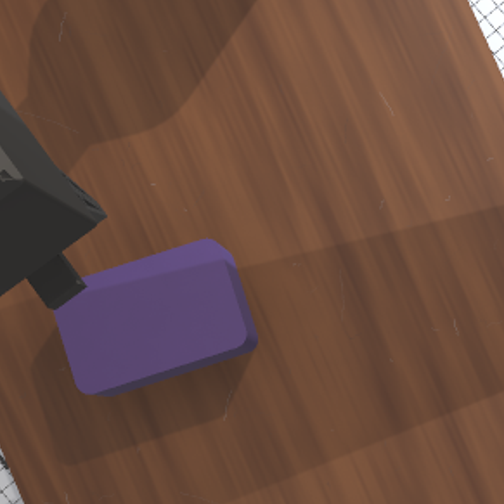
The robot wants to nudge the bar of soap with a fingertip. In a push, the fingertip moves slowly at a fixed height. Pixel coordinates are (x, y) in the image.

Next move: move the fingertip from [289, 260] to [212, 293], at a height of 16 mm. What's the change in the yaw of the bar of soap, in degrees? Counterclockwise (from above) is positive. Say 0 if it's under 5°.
0
